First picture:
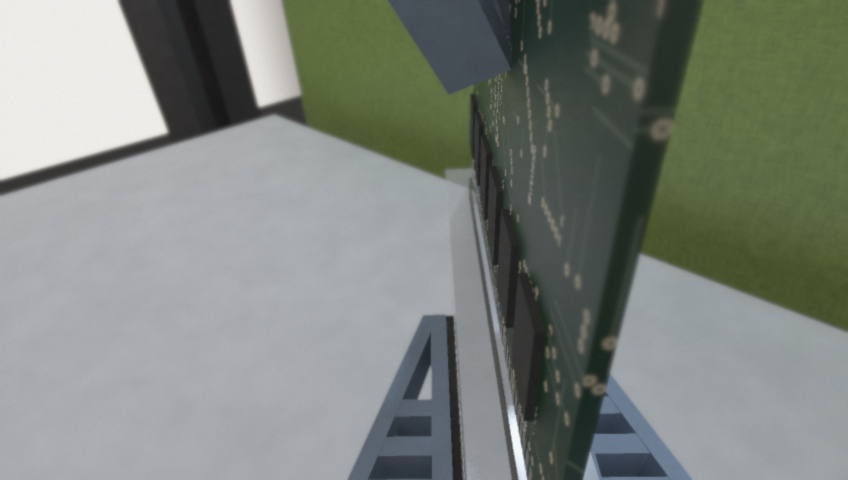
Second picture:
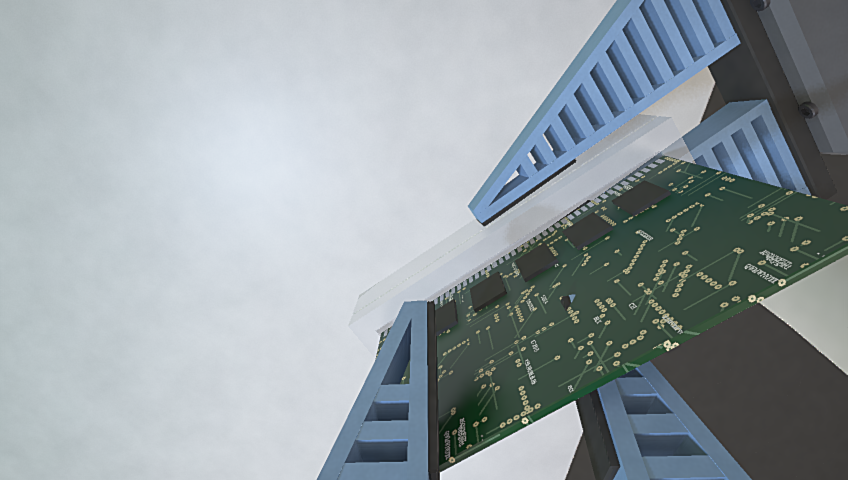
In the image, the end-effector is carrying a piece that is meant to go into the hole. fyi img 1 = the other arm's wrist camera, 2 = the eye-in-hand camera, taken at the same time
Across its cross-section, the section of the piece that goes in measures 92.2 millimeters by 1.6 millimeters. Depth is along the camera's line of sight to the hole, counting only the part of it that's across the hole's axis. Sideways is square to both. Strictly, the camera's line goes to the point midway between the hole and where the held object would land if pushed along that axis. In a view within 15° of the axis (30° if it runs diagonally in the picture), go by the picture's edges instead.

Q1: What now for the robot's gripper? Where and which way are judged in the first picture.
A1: It's lined up and straight, so push it straight in.
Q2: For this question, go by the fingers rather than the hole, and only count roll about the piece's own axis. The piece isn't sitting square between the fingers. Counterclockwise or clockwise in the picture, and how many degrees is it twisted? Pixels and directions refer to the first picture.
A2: Counterclockwise, 32°
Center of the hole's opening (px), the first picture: x=496, y=287
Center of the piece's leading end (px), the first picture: x=495, y=283
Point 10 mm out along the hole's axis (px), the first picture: x=498, y=241
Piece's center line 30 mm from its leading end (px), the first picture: x=504, y=120
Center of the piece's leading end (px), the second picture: x=513, y=252
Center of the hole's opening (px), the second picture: x=511, y=251
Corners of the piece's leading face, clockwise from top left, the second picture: x=387, y=328, x=655, y=160, x=658, y=165, x=390, y=332
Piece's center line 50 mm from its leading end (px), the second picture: x=559, y=343
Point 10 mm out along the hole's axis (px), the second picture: x=517, y=263
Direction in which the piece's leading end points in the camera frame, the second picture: [0.03, -0.31, 0.95]
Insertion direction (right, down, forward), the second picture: [0.02, -0.31, 0.95]
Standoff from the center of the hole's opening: 1.3 mm
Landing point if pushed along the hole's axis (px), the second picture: x=513, y=251
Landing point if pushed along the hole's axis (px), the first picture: x=495, y=288
